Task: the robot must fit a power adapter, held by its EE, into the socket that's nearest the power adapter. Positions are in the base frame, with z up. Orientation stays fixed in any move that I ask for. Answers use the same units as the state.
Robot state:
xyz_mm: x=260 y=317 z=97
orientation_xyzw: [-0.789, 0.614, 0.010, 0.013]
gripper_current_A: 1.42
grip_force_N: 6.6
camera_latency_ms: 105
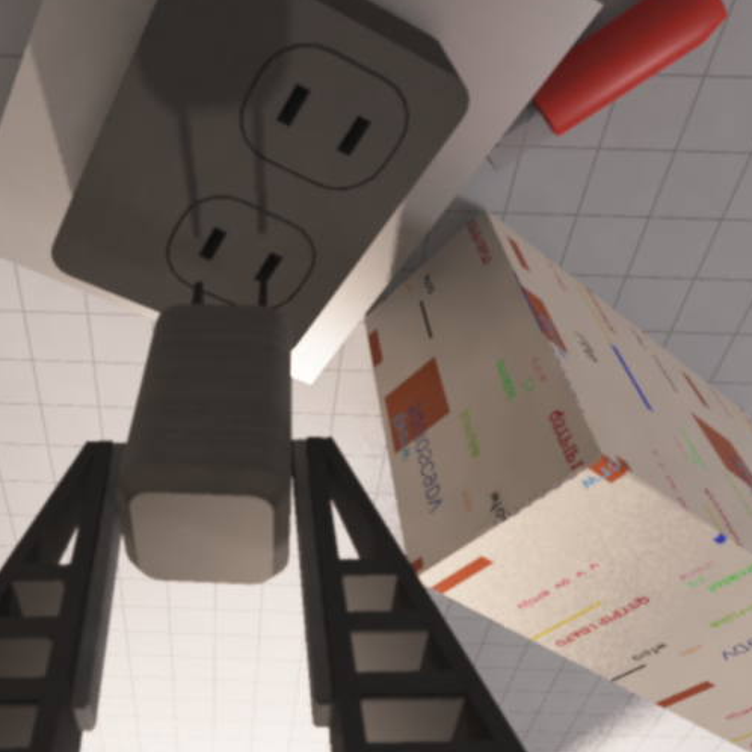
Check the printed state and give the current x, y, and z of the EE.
x=260 y=317 z=97
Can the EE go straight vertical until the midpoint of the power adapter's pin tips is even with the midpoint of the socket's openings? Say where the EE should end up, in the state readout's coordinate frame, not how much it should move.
x=260 y=317 z=90
